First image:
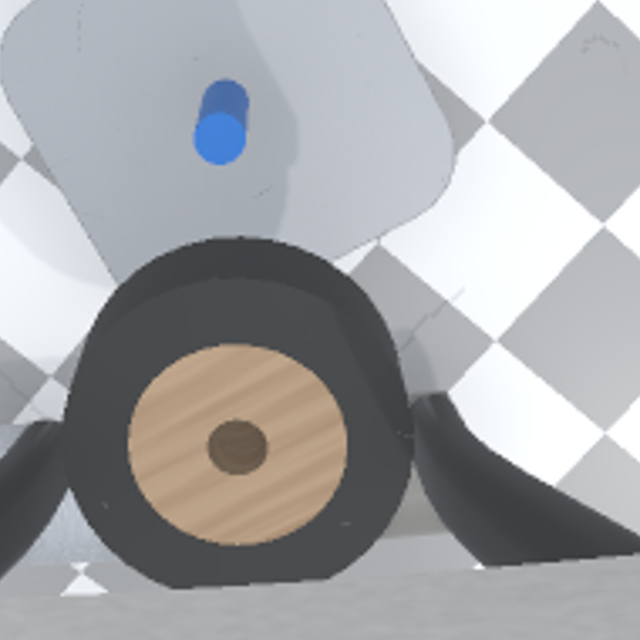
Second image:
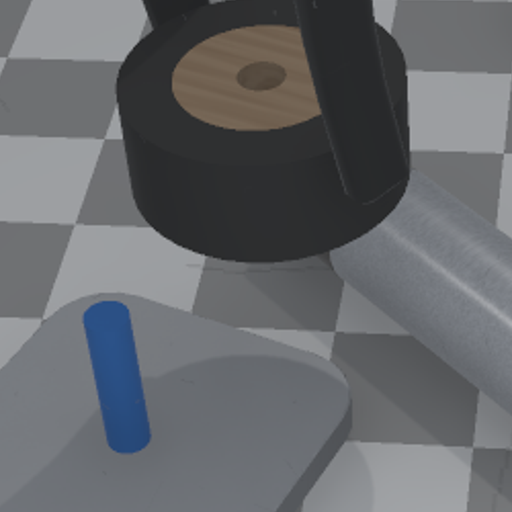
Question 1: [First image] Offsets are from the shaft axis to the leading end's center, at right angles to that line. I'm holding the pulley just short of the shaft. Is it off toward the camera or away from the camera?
It's off away from the camera.
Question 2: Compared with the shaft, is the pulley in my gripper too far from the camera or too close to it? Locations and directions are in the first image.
It's too far from the camera.
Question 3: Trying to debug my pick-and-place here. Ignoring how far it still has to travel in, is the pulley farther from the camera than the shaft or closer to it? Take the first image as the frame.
Farther
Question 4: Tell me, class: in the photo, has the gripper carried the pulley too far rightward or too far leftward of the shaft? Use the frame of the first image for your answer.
It has carried it too far rightward.
